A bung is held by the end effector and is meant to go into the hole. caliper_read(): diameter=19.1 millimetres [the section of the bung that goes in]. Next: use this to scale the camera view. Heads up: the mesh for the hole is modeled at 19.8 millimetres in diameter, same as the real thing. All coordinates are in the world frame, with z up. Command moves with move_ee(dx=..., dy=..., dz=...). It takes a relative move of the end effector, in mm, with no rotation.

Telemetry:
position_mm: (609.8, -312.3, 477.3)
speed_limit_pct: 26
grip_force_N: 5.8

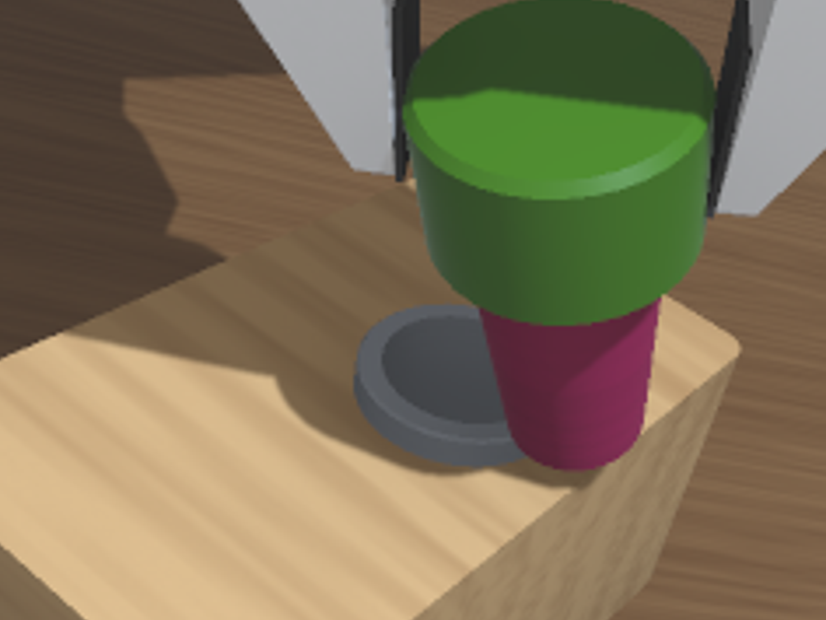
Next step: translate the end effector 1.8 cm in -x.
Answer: move_ee(dx=-18.0, dy=0.0, dz=0.0)
